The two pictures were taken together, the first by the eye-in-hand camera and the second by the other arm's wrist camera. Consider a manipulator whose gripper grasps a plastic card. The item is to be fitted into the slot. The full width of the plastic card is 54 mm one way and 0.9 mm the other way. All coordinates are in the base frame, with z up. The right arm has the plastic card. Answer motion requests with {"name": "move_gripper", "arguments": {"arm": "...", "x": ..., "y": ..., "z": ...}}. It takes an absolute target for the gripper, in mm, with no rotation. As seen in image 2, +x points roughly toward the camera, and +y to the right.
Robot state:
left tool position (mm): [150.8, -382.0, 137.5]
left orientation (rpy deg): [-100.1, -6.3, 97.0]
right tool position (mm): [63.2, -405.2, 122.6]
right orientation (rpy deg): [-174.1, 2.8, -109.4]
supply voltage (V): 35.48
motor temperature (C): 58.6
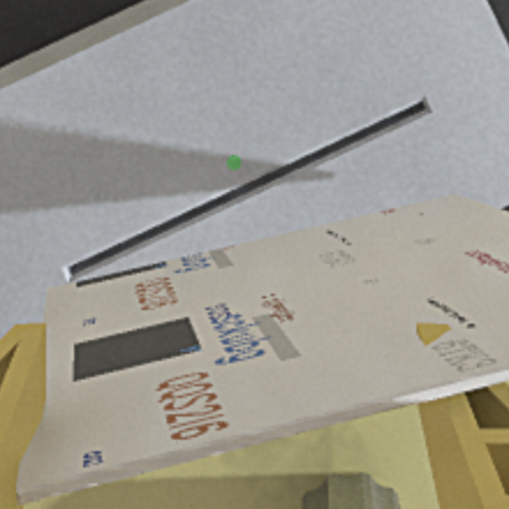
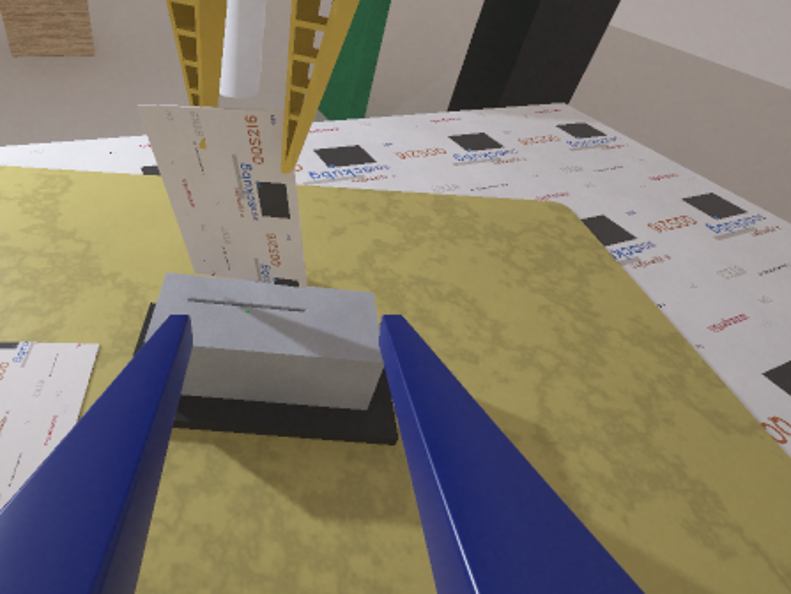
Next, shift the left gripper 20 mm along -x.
{"name": "move_gripper", "arguments": {"arm": "left", "x": 130.8, "y": -382.0, "z": 137.5}}
